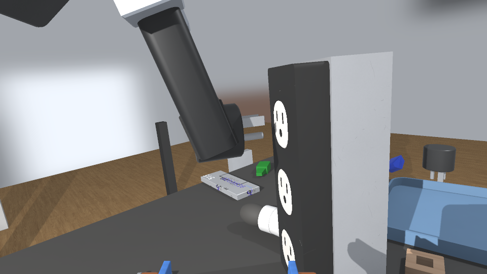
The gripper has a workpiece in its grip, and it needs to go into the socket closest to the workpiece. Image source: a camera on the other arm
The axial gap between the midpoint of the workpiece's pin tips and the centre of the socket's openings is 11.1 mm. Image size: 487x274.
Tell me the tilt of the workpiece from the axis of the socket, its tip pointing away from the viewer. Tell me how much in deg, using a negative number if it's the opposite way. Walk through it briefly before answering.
If it were straight, the workpiece would be seen about 77° from end-on
It's seen about 73° from end-on
Its rear end leans 77 - 73 = 4° toward the viewer, so its tip points away from the viewer
Answer: 4
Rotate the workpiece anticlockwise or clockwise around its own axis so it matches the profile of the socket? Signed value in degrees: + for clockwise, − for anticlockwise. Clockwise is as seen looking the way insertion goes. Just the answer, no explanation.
2
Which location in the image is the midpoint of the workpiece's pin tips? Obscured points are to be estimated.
[262, 126]
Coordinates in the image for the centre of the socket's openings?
[280, 124]
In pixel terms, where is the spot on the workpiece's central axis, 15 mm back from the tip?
[241, 129]
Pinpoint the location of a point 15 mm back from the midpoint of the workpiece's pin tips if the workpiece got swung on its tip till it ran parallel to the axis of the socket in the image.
[241, 129]
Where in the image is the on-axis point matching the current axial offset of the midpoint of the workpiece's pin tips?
[264, 126]
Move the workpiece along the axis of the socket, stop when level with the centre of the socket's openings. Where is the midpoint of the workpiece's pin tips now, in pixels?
[277, 124]
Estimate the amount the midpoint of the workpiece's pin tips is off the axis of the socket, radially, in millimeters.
6.4 mm
